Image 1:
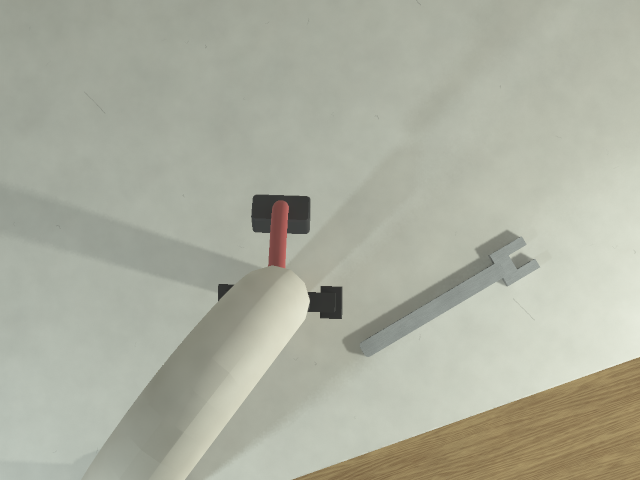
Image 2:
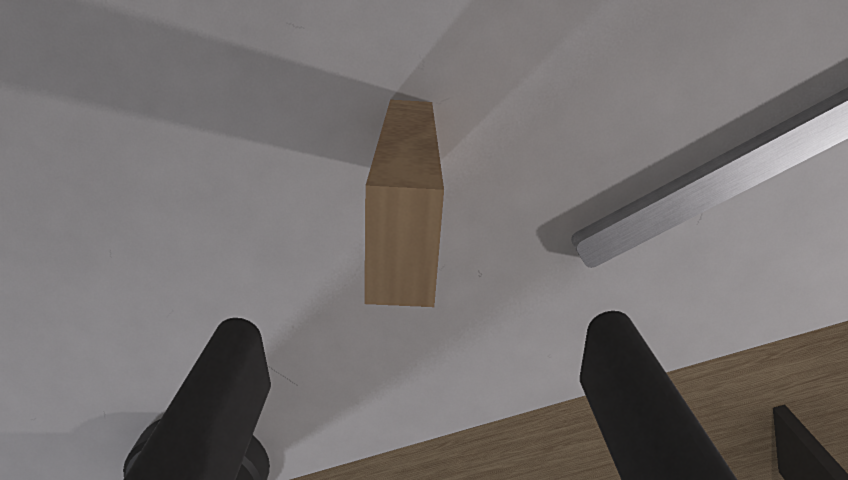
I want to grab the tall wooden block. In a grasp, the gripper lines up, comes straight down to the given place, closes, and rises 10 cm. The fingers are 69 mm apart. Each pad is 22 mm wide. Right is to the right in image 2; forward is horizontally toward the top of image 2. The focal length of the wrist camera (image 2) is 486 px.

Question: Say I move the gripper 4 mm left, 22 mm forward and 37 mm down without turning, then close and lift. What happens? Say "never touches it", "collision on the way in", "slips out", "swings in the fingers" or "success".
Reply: success

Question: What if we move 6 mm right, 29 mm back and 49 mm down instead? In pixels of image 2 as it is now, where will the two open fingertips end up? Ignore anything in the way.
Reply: (337, 329) and (543, 326)
